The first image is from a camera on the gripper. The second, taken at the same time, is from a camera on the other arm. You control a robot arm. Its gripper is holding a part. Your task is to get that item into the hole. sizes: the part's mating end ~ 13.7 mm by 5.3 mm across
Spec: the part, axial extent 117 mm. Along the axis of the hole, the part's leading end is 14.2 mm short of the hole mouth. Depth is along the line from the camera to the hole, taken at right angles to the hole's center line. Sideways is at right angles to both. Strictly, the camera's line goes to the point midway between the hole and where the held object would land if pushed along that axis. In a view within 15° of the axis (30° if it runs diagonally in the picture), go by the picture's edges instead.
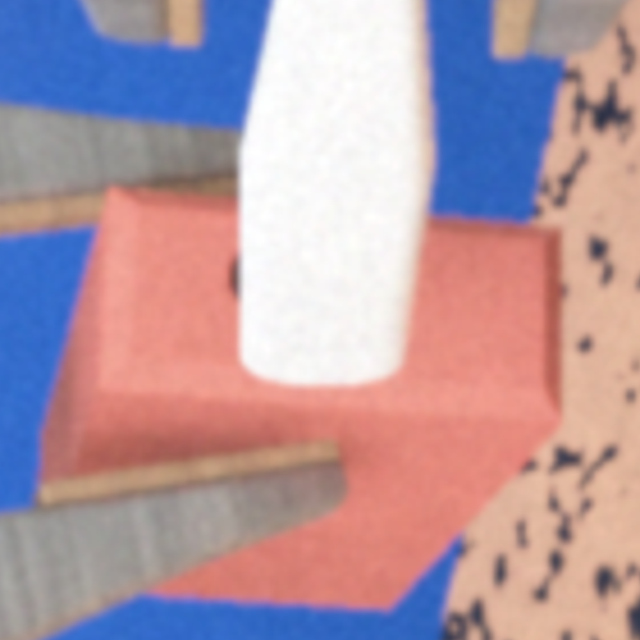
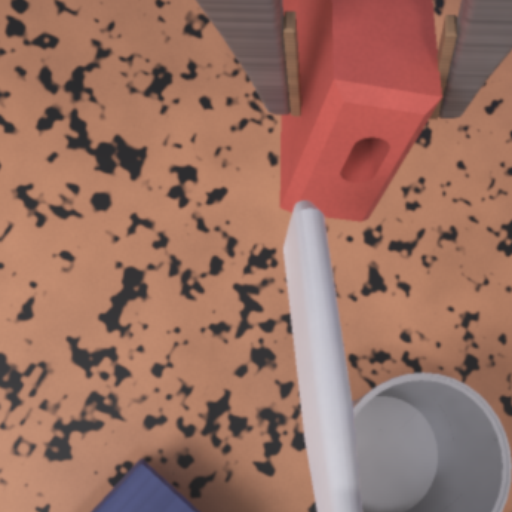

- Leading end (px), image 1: (322, 365)
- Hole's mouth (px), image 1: (311, 282)
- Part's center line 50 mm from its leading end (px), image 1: (343, 90)
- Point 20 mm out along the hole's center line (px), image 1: (351, 204)
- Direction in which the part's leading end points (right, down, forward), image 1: [-0.04, 0.35, 0.94]
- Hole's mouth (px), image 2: (364, 161)
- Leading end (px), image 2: (301, 215)
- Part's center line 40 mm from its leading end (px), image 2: (328, 427)
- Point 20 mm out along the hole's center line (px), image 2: (368, 255)
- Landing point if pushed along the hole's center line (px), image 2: (300, 148)
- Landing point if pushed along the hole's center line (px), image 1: (295, 412)
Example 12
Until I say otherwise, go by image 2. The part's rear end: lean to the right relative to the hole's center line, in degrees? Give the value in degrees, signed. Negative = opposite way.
6
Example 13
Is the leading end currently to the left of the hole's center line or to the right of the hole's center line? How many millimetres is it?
Left, 12 mm
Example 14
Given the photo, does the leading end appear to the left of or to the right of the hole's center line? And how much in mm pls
Left, 12 mm
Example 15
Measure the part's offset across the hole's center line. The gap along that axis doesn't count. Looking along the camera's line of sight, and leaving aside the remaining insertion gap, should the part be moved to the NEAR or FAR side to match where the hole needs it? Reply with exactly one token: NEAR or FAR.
FAR
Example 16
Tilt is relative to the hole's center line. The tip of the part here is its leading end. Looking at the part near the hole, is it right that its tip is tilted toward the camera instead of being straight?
No
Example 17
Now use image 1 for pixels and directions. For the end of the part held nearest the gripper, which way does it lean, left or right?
left
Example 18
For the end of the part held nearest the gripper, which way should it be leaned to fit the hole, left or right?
right
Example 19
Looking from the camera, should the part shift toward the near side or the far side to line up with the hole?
Far side
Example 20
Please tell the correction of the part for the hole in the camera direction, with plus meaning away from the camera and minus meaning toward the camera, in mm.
+12 mm
